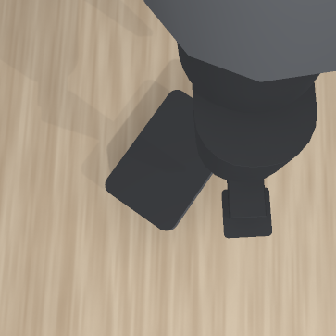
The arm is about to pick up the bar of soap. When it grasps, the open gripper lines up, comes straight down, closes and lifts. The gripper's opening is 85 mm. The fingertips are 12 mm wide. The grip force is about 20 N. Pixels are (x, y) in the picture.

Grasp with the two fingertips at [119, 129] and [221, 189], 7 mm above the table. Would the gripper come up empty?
No.
